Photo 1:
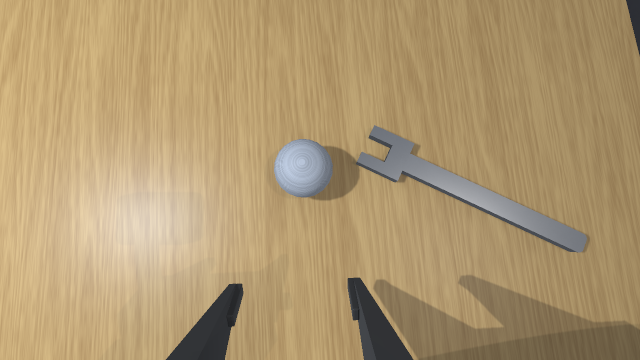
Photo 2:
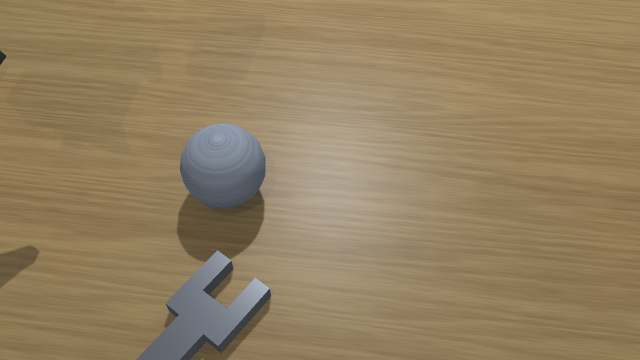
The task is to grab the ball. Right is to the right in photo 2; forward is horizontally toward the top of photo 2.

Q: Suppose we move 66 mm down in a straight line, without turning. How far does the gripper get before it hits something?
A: All the way
